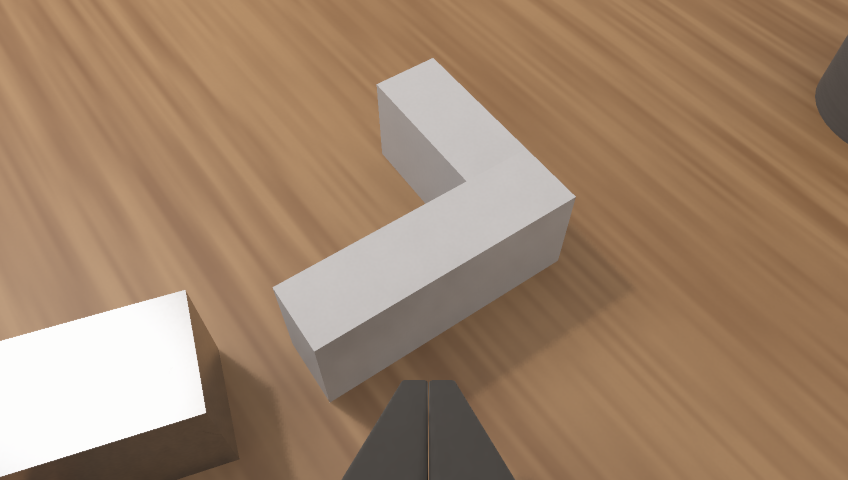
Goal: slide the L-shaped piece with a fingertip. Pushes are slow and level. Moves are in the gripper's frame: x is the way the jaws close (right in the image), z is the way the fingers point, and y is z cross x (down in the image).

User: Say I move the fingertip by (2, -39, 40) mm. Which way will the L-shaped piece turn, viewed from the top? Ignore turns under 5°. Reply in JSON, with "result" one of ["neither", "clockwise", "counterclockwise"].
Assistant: {"result": "clockwise"}

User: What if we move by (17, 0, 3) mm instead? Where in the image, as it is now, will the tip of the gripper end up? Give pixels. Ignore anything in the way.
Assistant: (509, 397)

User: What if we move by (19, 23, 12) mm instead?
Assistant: (511, 473)
